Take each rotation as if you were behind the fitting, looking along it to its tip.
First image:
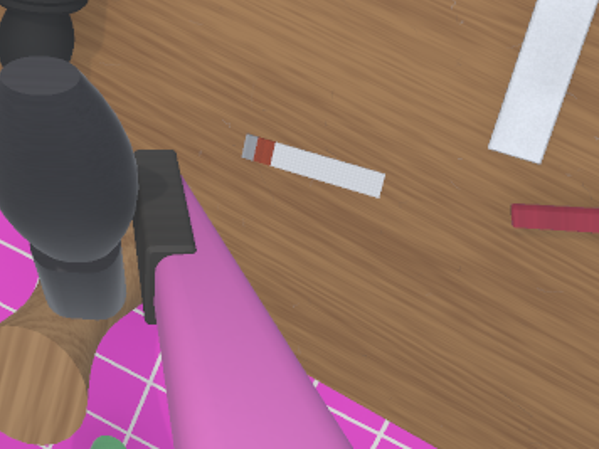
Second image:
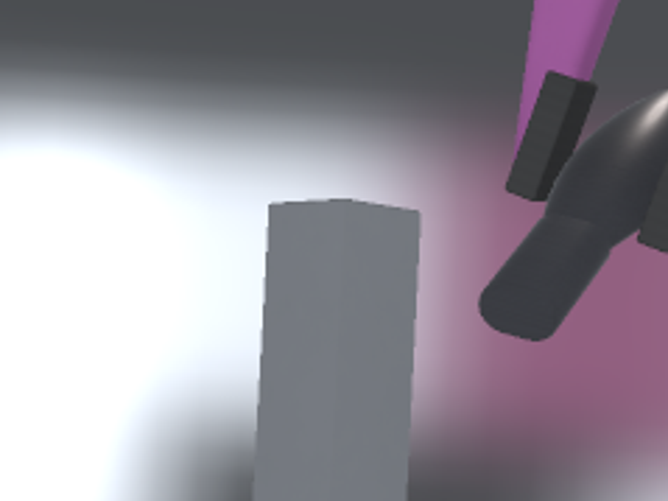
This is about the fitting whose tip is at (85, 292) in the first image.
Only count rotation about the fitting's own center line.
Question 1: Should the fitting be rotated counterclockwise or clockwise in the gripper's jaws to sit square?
counterclockwise
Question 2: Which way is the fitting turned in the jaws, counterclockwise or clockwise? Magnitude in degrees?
clockwise, 6 degrees
